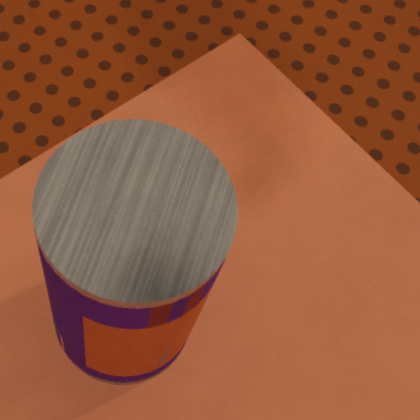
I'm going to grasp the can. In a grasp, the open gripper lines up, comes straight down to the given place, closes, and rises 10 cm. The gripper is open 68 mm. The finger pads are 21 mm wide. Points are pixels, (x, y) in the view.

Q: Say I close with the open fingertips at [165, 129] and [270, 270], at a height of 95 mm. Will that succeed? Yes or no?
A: No
